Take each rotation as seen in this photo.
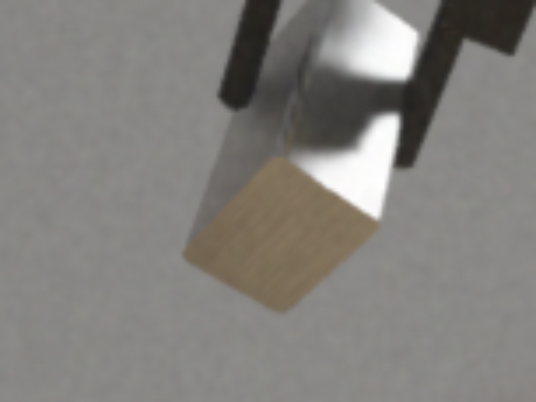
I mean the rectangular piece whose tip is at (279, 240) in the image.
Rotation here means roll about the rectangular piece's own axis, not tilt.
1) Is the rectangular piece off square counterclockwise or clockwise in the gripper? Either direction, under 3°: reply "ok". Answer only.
Clockwise

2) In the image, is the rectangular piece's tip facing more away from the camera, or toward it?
Toward
